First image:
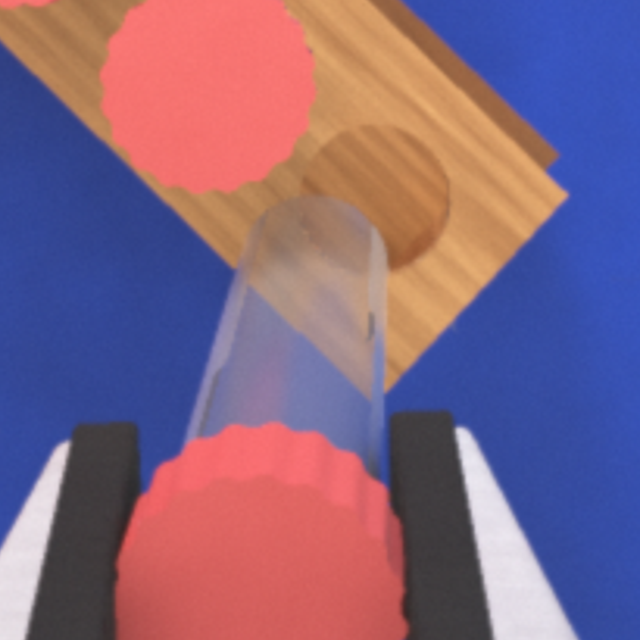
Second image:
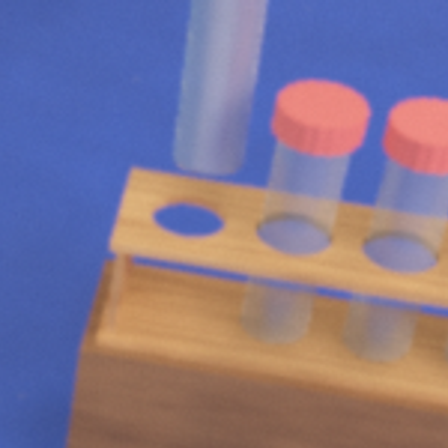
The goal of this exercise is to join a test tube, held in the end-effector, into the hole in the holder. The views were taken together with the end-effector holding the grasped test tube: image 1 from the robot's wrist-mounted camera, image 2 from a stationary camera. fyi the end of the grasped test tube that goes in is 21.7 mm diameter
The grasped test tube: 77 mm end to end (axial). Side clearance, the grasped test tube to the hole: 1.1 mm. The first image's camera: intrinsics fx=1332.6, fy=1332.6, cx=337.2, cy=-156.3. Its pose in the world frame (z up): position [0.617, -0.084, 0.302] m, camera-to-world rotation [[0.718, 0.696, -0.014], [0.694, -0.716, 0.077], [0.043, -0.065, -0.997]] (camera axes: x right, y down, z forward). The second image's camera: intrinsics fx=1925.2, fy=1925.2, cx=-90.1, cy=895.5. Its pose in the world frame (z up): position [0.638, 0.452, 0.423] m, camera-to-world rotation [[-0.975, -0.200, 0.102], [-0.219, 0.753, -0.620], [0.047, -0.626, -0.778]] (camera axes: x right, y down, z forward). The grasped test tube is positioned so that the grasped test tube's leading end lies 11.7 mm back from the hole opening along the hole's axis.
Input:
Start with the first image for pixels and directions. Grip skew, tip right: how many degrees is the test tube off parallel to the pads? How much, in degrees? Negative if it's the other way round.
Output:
+5
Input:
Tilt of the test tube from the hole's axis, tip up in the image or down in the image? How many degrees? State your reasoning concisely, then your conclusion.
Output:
Tip at (314, 263)
50 mm back along its center line: (283, 451)
If it were straight, that would be at (326, 376)
The difference has a component of 78.2 px down in the image
At about 9.3 px/mm, that's 78.2 / 9.3 = 8.4 mm
Its rear end leans asin(8.4 / 50) = 10° that way, so its tip points up in the image
Answer: up, 10°
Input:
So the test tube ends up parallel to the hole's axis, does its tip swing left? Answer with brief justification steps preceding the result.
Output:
Tip at (314, 263)
50 mm back along its center line: (283, 451)
If it were straight, that would be at (326, 376)
The difference has a component of 42.1 px left
At about 9.07 px/mm, that's 42.1 / 9.07 = 4.6 mm
Its rear end leans asin(4.6 / 50) = 5° that way, so its tip points right
Answer: yes
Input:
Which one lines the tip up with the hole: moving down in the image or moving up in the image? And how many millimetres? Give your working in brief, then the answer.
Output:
Tip at (314, 263), hole at (374, 201)
Gap along the axis ≈ 11.7 mm
Pushed straight in, it lands at (312, 244)
Its miss has a component of 43.0 px down in the image
Scale that way ≈ 6.48 px/mm
Offset = 43.0 / 6.48 = 6.6 mm
Answer: up, 6.6 mm
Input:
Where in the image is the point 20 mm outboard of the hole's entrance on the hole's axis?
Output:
(384, 229)
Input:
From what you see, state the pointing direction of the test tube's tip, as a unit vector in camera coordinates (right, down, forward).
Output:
[0.05, -0.10, 0.99]
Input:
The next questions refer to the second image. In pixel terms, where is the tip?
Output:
(207, 164)
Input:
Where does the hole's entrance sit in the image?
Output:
(189, 216)
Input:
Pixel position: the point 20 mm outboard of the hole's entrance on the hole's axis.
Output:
(199, 157)
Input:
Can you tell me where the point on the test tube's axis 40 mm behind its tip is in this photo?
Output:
(225, 29)
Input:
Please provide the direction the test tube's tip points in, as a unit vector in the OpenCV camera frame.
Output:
[-0.04, 0.76, 0.64]
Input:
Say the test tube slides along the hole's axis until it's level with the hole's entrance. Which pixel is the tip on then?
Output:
(201, 198)
